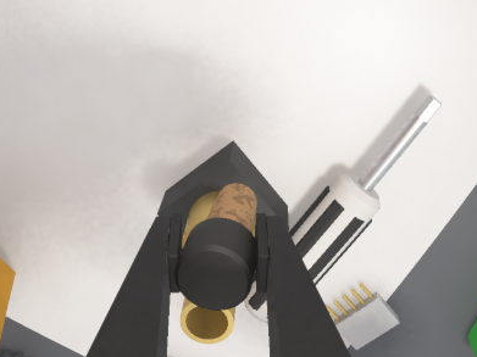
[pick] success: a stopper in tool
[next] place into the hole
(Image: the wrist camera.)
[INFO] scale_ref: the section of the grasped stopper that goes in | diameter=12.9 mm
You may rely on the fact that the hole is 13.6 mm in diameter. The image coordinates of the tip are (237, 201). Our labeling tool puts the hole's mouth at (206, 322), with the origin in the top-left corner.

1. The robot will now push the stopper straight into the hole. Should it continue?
No. Swing the stopper's tail end 5 degrees to the right and 3 degrees toward the viewer, pivoting on its tip. Shift the stopper 3.8 mm to the left and 44.6 mm away from the viewer. Then guide it straight in.

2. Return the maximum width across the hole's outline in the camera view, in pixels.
43 px

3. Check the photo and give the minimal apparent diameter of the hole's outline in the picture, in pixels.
34 px

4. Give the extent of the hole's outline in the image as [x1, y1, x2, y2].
[185, 304, 228, 339]

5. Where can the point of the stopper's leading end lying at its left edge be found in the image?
(217, 197)

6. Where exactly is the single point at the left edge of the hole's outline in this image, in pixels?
(185, 319)

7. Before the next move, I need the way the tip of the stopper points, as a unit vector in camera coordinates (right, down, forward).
[0.16, -0.45, 0.88]

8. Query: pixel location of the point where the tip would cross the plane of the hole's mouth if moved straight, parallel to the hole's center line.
(237, 198)
